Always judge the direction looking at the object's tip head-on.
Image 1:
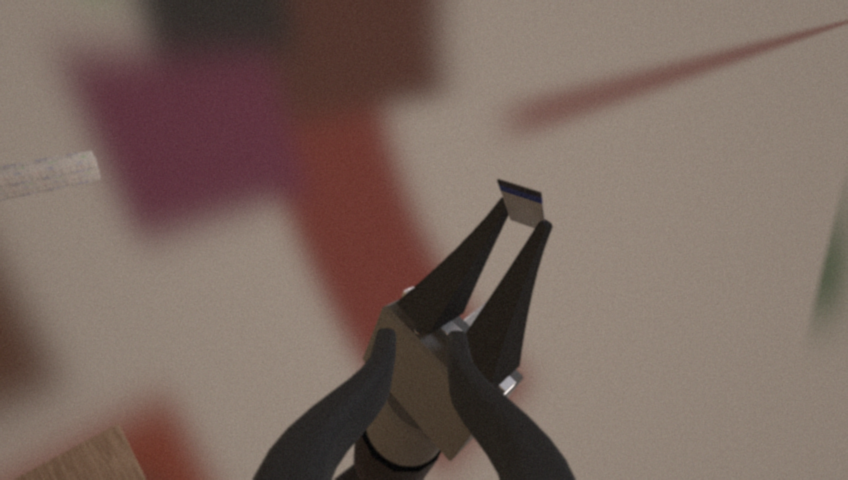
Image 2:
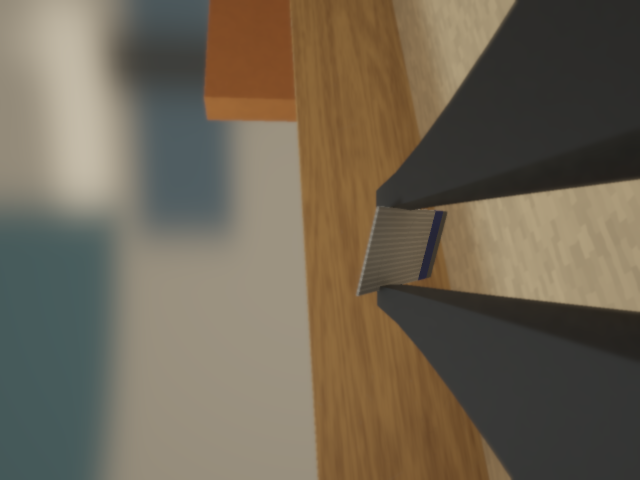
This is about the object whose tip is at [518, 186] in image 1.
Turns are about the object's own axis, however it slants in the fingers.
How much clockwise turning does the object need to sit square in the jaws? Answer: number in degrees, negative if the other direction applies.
16
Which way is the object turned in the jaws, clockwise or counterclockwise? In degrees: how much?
counterclockwise, 16°
